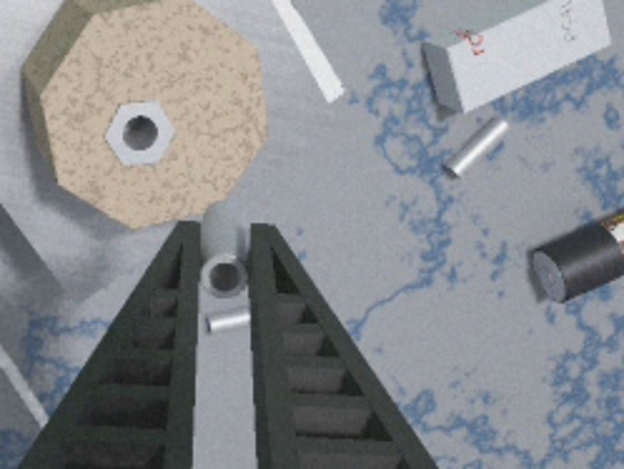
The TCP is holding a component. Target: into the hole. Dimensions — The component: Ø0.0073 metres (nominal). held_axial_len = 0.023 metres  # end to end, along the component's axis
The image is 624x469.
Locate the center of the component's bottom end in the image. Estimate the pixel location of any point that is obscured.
[224, 220]

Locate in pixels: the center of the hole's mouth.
[140, 133]

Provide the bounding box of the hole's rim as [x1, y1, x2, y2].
[122, 115, 157, 151]

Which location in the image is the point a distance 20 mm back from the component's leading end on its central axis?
[224, 268]

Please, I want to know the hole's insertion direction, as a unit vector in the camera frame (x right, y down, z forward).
[-0.20, -0.35, 0.92]

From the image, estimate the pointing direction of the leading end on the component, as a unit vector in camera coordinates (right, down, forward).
[0.10, -0.40, 0.91]

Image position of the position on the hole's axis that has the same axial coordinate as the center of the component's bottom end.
[222, 220]

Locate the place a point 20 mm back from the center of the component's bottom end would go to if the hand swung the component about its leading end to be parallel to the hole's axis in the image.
[263, 261]

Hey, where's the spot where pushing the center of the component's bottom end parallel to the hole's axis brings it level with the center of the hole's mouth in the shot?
[141, 133]

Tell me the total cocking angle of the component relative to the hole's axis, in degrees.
17°
